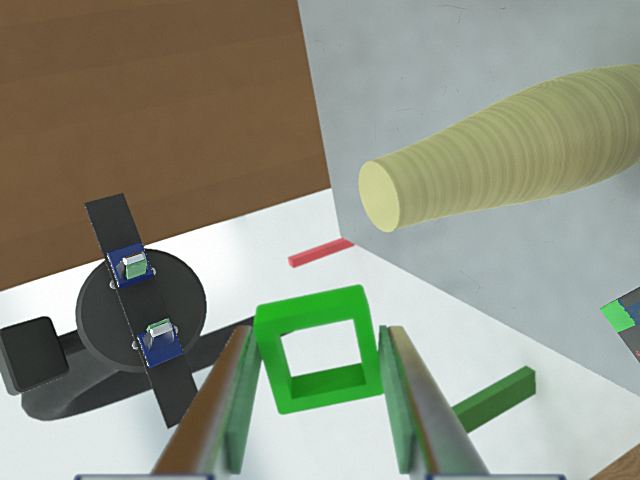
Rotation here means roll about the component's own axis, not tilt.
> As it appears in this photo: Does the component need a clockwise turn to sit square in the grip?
yes

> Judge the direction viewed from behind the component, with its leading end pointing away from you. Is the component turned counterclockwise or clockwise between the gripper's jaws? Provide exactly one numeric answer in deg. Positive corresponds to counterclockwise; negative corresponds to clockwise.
11

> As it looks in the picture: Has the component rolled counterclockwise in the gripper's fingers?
yes

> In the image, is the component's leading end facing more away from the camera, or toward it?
away

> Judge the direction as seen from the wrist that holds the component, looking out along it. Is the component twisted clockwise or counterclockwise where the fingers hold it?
counterclockwise
